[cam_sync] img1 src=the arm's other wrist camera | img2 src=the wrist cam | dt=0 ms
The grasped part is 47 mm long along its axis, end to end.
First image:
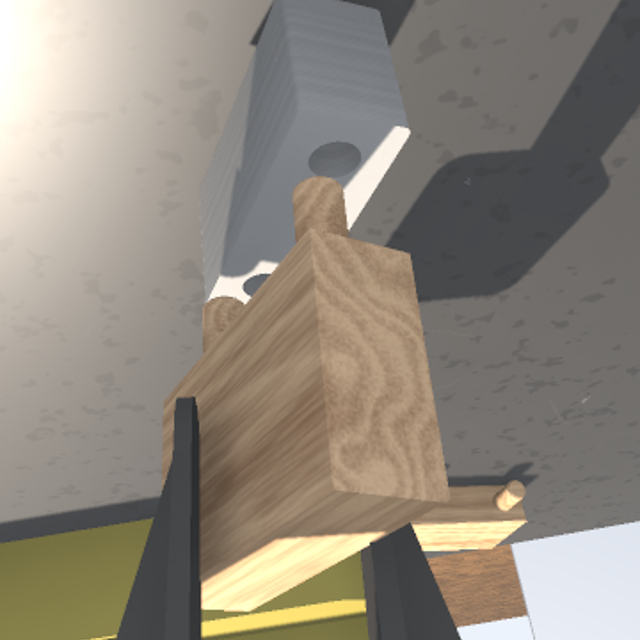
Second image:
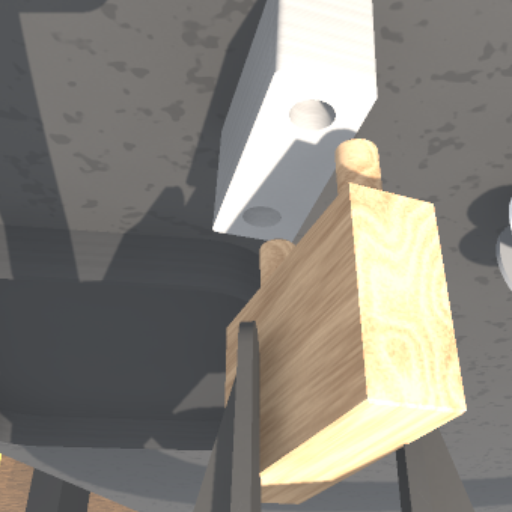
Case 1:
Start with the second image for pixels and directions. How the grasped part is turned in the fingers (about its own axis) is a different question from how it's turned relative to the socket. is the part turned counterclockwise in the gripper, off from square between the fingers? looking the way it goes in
no
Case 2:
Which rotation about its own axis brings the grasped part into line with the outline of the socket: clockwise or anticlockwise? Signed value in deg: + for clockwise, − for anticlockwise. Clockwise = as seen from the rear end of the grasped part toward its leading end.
-7
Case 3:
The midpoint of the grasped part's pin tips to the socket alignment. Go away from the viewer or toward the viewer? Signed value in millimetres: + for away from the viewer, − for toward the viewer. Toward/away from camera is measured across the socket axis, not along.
-1.7
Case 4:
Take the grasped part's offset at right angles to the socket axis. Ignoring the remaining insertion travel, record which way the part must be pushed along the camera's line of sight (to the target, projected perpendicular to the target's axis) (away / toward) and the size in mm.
Toward, 1.7 mm
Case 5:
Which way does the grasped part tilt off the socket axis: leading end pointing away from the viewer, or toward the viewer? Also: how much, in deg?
1 degree away
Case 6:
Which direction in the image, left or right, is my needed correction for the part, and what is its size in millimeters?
Left, 5.4 mm
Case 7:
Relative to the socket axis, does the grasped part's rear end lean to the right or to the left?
right
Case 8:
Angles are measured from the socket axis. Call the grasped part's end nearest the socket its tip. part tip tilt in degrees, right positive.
-3
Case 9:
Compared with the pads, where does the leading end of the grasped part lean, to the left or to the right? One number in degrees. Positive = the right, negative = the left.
0
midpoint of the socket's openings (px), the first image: [296, 228]
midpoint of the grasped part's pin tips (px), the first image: [266, 253]
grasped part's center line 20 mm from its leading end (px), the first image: [272, 368]
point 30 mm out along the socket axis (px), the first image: [320, 396]
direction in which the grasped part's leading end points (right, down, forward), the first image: [-0.07, -0.84, 0.54]
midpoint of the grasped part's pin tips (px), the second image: [313, 202]
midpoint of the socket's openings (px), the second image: [284, 171]
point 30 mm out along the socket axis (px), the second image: [279, 319]
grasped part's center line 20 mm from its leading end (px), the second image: [318, 299]
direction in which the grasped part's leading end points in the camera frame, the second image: [-0.07, -0.84, 0.54]
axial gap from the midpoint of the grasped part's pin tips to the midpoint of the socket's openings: 5.7 mm
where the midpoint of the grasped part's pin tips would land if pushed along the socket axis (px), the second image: [313, 177]
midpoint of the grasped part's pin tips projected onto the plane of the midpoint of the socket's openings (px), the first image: [263, 224]
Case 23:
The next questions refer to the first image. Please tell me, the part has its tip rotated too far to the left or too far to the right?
Too far to the right.
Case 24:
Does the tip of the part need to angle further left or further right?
Further left
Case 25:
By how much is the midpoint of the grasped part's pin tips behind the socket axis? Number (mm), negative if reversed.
-2.4
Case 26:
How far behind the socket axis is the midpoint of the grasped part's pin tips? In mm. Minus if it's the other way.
-2.4
